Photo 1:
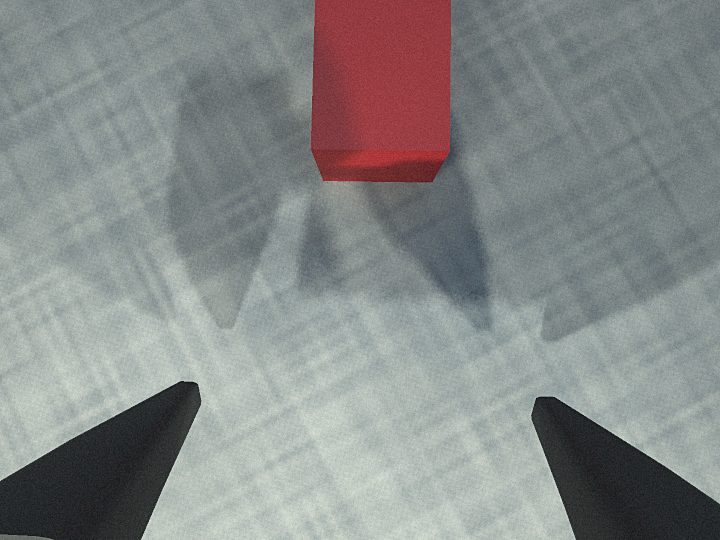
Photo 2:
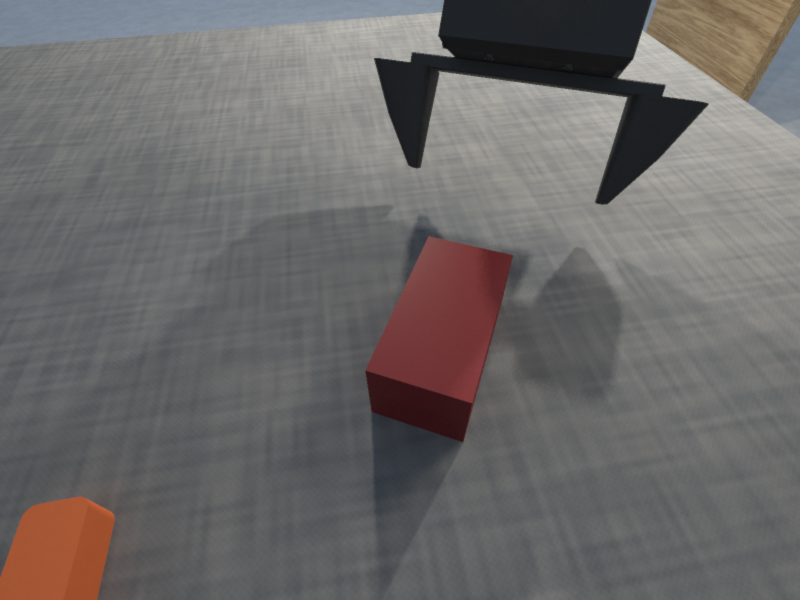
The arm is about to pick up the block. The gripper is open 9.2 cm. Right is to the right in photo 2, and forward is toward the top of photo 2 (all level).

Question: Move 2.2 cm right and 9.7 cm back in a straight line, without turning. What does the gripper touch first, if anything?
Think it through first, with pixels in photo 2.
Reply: Path of the gripper's tip: (502, 184) to (599, 337)
Height above the table: 1.6 cm to 1.6 cm
After 7.4 cm, a finger hits the block at (456, 261).
Answer: The block
